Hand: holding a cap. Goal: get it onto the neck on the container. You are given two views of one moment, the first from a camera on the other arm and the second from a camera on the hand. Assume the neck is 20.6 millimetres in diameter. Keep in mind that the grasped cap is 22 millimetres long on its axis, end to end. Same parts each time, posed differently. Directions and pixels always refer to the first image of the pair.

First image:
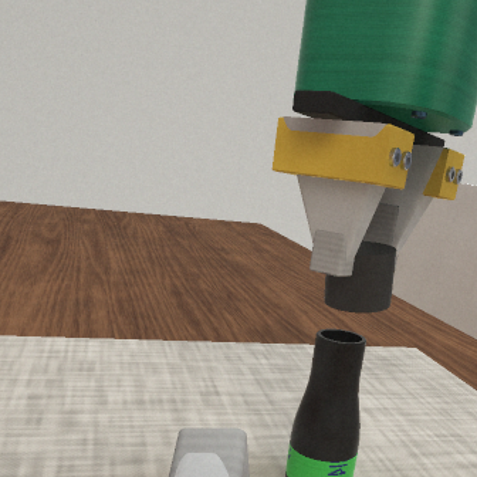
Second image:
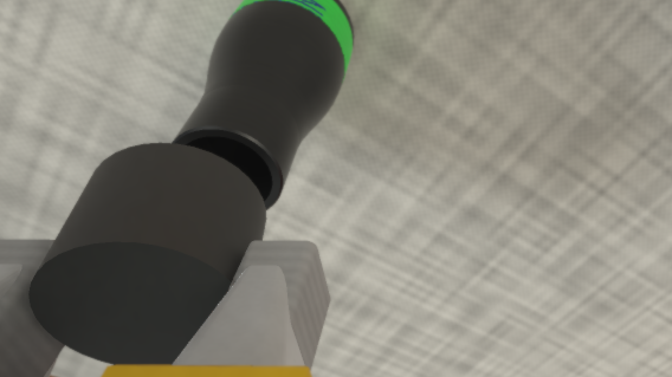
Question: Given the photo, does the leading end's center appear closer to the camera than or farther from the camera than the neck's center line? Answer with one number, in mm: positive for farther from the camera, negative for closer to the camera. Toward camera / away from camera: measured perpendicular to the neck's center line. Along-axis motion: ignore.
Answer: 0.0
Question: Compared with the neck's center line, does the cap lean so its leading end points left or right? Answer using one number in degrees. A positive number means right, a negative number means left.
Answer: 4.7
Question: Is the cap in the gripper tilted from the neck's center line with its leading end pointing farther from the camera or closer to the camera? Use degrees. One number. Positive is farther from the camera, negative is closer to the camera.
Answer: 4.2
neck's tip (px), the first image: (341,336)

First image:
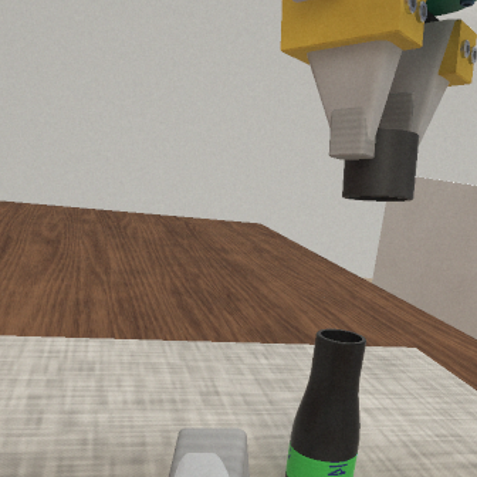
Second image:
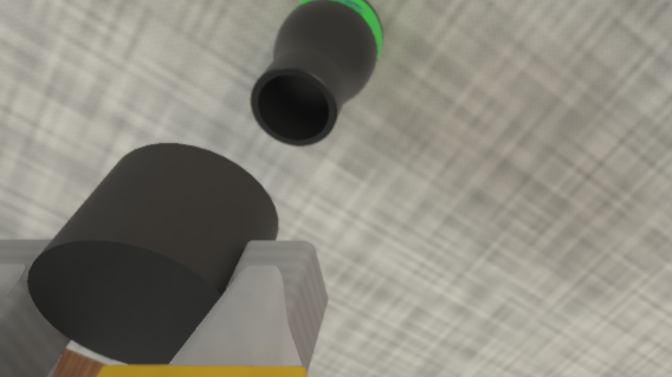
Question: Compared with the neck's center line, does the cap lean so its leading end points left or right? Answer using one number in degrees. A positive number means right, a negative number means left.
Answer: 5.4
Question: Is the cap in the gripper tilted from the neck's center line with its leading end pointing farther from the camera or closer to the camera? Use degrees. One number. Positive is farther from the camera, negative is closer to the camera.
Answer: -7.0
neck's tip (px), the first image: (341,336)

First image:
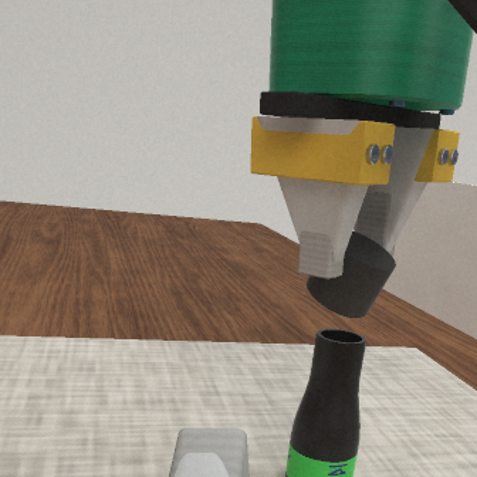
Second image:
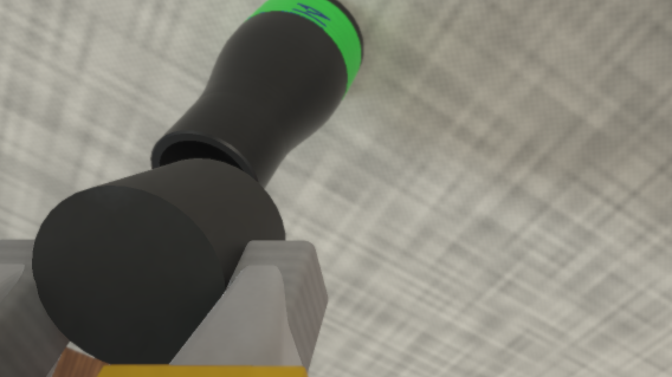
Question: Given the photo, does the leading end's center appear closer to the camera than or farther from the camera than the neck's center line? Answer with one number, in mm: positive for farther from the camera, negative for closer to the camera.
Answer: -7.8
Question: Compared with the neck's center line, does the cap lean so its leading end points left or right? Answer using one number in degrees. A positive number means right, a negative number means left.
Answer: -19.2
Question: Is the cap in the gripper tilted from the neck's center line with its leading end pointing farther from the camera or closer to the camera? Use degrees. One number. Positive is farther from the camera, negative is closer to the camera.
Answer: 13.4
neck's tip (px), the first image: (341,336)

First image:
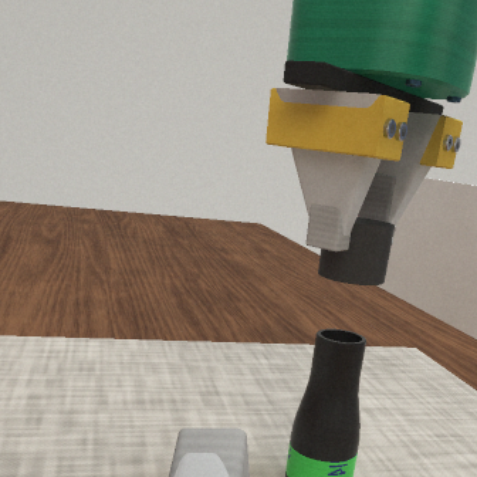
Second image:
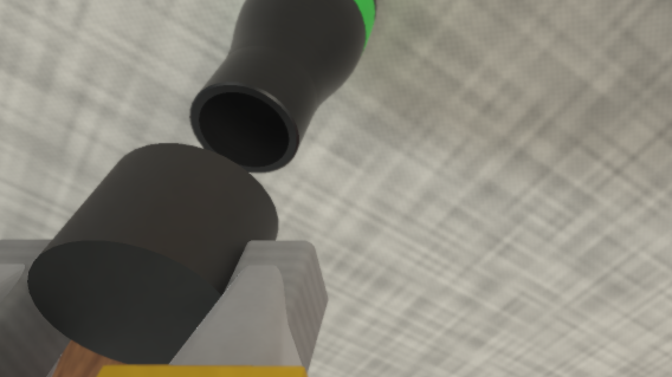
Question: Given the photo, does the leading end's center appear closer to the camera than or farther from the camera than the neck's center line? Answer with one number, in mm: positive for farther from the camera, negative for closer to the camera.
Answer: 0.0
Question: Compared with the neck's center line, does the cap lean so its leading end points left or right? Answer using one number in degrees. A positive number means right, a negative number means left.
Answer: 0.0
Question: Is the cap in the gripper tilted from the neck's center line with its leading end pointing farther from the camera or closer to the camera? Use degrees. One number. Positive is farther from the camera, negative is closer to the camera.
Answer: 0.0
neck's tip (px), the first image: (341,336)

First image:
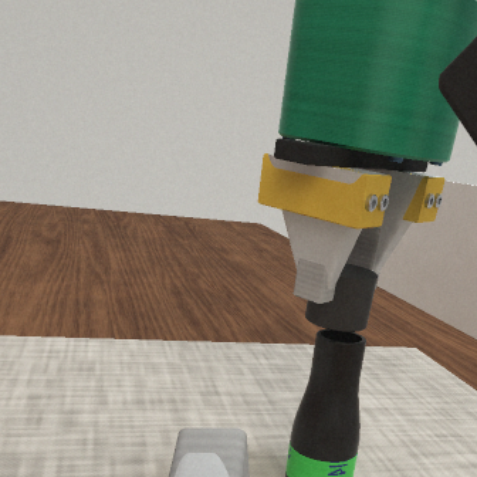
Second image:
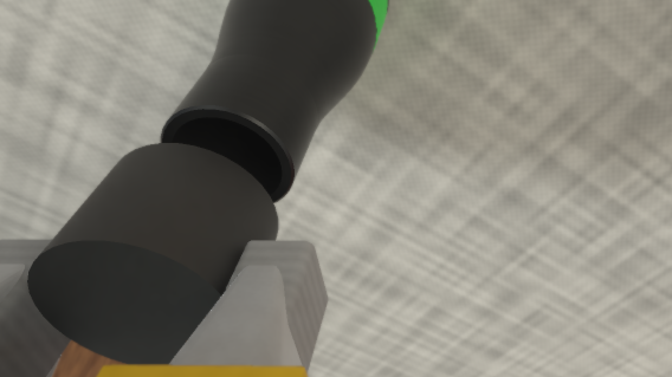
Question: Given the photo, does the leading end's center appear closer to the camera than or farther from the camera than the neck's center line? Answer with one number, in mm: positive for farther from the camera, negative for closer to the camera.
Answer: 8.6
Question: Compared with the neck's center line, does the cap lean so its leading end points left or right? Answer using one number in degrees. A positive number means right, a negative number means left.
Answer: -1.9
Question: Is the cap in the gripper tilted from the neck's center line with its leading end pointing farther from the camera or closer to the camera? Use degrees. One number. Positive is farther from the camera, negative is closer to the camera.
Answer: 2.7
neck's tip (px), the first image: (341,336)
